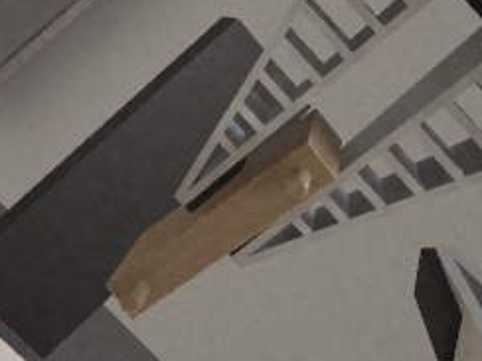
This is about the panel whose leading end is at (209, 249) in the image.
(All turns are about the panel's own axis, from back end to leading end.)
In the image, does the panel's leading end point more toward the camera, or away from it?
toward
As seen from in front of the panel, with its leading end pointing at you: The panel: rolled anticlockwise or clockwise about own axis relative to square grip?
clockwise
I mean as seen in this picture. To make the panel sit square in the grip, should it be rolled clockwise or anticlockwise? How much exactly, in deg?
4° anticlockwise
